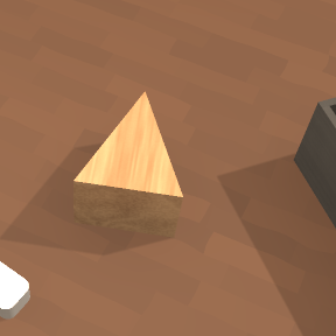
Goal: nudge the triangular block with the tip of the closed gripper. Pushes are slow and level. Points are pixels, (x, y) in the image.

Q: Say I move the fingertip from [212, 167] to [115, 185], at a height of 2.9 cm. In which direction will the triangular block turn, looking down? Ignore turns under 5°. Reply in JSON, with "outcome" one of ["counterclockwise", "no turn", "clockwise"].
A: {"outcome": "clockwise"}
